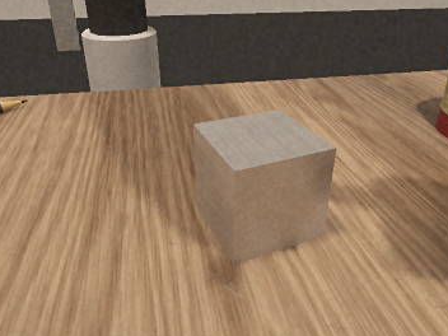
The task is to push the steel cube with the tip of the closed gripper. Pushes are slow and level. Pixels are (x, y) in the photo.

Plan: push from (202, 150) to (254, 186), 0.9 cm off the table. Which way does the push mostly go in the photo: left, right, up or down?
right

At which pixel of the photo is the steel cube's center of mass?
(258, 180)

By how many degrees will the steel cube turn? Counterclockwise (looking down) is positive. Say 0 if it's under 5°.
-16
